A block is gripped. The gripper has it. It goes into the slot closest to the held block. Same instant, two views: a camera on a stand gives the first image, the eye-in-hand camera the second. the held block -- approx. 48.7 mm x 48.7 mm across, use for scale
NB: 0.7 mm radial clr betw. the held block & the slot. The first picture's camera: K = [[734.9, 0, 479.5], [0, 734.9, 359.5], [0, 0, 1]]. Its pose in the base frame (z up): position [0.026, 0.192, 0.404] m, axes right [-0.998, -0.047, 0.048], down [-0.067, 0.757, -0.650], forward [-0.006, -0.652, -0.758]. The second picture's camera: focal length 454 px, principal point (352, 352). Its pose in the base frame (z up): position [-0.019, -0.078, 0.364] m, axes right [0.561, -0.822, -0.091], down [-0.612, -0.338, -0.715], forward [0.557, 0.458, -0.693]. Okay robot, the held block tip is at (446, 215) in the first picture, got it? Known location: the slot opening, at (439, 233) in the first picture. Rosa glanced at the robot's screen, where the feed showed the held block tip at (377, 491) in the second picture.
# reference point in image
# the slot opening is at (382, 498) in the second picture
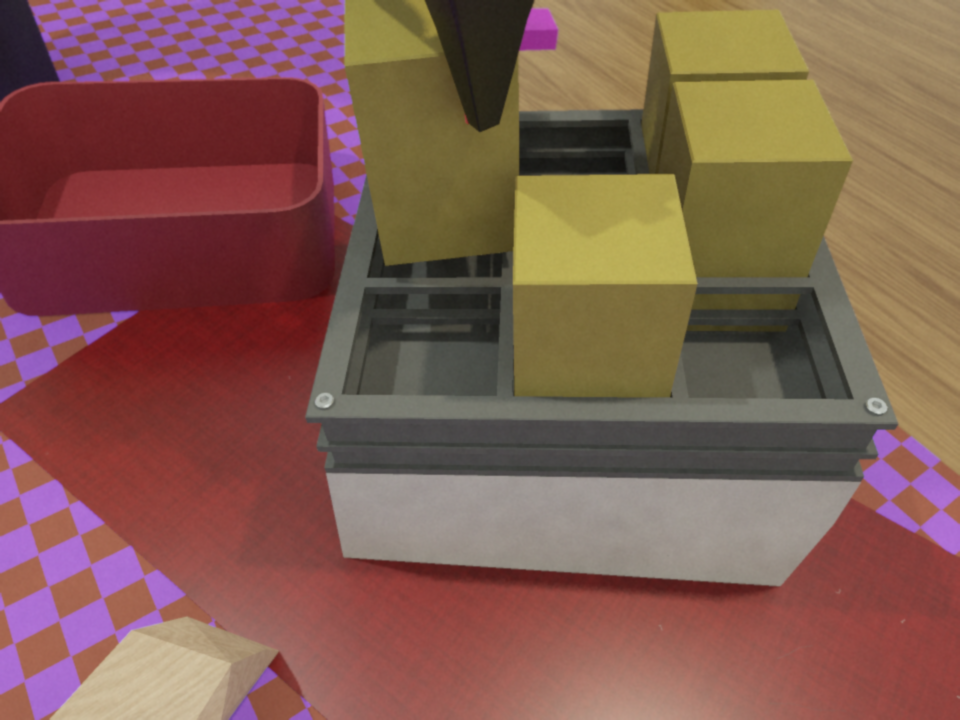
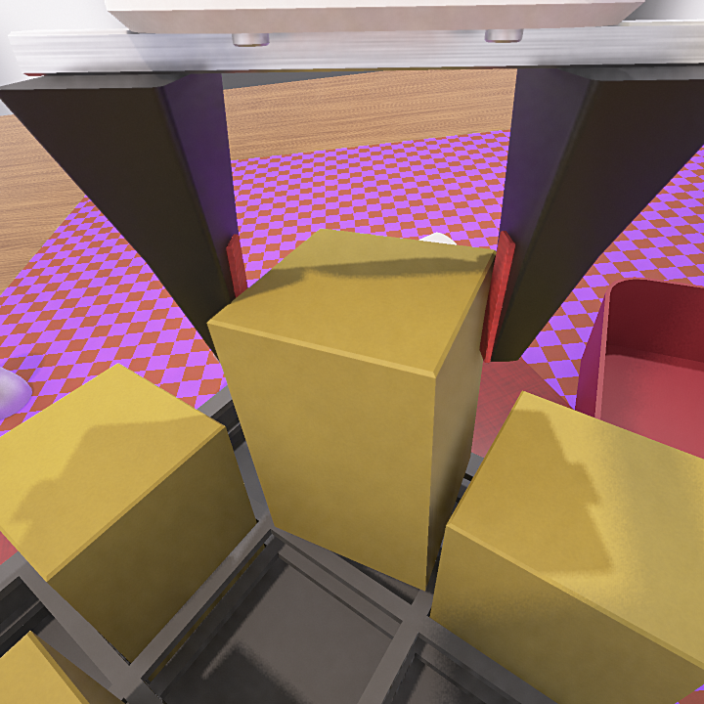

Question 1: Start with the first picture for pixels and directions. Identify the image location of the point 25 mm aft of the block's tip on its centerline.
(441, 160)

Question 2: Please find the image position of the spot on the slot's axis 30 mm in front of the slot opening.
(432, 168)

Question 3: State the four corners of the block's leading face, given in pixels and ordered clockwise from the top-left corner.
(383, 182), (500, 170), (517, 250), (387, 265)

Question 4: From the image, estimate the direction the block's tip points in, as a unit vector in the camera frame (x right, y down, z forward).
[0.05, 0.62, 0.78]

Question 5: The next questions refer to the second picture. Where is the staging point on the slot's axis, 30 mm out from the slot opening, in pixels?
(383, 442)

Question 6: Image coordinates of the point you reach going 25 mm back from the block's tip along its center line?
(373, 440)

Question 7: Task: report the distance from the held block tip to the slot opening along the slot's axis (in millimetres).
8.9

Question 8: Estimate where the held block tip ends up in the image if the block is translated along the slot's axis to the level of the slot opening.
(377, 506)

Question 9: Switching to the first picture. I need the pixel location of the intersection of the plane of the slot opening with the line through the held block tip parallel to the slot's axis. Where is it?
(448, 233)

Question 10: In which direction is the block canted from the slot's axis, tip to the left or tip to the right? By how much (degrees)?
0 degrees

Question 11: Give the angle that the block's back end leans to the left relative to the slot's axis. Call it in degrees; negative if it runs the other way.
0

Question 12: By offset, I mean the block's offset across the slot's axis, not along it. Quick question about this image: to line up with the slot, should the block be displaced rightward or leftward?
It should be displaced leftward.

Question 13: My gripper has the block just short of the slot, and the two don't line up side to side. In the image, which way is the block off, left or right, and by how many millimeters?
Right, 3.7 mm

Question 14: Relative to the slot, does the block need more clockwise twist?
Yes.

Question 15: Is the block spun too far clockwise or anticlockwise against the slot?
anticlockwise

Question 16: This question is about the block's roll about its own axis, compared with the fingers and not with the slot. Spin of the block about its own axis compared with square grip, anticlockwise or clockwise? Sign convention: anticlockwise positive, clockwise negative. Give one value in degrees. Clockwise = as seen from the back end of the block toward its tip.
-26

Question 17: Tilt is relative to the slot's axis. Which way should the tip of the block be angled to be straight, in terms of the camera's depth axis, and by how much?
Toward the camera, 3°

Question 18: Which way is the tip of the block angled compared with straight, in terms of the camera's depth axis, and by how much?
Away from the camera, 3°

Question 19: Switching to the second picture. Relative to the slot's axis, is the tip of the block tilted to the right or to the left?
Right

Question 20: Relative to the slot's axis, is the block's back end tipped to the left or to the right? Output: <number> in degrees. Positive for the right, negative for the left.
-2
